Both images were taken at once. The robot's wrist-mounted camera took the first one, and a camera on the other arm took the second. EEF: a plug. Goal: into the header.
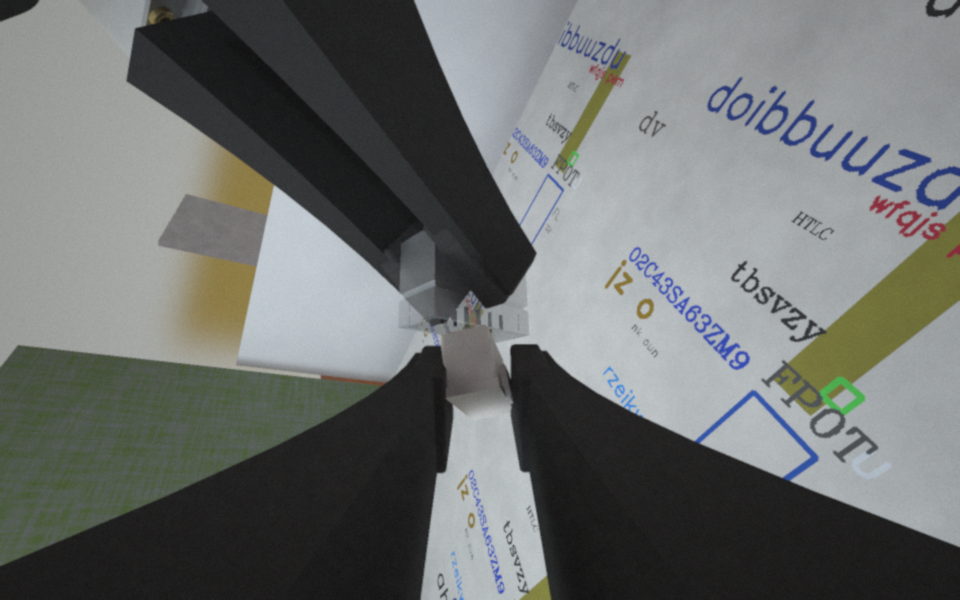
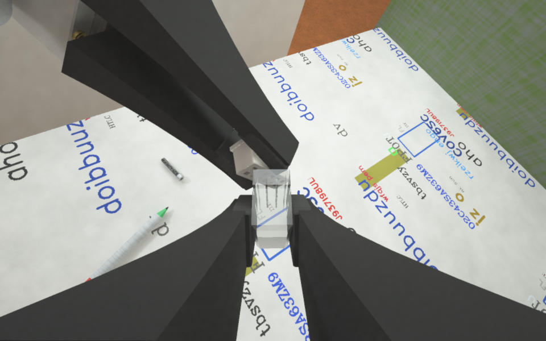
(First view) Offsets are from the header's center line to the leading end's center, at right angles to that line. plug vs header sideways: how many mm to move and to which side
1.9 mm, left

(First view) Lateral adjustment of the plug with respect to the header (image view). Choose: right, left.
Left

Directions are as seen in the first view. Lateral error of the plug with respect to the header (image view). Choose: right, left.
Right

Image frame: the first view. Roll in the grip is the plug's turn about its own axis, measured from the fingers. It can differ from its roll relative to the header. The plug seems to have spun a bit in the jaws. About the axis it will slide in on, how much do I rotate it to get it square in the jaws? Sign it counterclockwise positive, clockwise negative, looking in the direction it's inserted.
-10°

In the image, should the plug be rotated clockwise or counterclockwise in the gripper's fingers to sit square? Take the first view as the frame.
clockwise

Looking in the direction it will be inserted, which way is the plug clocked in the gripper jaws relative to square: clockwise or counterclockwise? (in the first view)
Counterclockwise

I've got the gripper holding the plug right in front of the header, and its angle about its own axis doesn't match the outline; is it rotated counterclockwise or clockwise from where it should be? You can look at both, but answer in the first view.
It's rotated 37° clockwise from where it should be.

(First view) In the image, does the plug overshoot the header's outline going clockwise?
Yes.

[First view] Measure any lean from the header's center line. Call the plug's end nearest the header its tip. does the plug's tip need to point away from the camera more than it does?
no

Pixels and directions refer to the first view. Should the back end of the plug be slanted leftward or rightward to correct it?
It should be slanted leftward.

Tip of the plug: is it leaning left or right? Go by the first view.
Left.

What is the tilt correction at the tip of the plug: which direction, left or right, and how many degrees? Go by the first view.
Right, 8°

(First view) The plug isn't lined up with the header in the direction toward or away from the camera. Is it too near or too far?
Too near
